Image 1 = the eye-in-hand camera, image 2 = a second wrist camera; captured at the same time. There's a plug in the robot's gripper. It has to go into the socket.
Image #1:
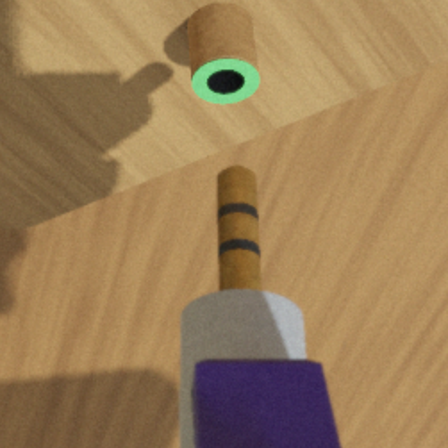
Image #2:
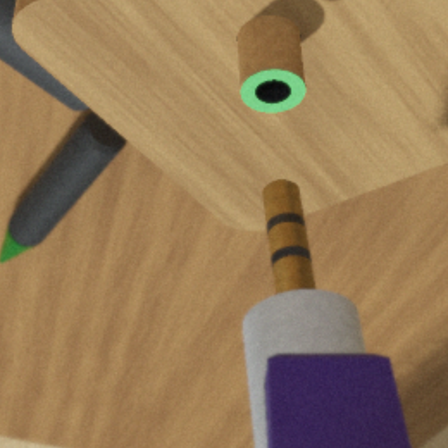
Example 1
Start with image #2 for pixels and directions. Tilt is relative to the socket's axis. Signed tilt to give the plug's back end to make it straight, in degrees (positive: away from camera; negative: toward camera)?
+2°
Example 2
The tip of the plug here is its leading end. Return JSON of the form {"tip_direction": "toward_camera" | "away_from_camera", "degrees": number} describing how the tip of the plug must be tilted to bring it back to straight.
{"tip_direction": "toward_camera", "degrees": 2}
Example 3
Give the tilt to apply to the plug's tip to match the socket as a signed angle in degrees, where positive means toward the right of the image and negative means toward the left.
+3°
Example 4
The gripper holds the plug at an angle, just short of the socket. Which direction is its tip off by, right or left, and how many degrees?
Left, 3 degrees
